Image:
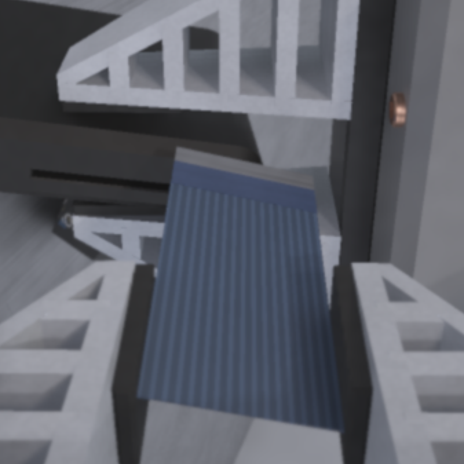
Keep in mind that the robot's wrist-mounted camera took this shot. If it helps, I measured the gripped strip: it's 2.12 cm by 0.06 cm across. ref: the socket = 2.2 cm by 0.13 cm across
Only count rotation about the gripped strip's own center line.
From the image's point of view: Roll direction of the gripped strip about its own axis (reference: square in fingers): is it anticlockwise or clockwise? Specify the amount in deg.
13° clockwise
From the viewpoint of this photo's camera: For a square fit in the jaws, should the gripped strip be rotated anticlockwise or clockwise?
anticlockwise
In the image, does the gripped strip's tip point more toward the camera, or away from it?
away
